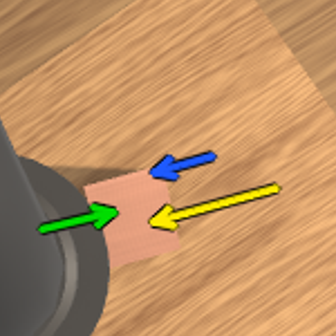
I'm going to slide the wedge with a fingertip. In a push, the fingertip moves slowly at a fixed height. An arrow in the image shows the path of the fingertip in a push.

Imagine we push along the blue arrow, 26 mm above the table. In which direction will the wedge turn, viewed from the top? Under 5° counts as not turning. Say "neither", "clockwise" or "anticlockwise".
anticlockwise

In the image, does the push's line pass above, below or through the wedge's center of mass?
Above it

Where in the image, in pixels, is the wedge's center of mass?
(129, 207)

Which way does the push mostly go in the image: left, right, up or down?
left

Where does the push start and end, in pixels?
From (211, 156) to (155, 172)
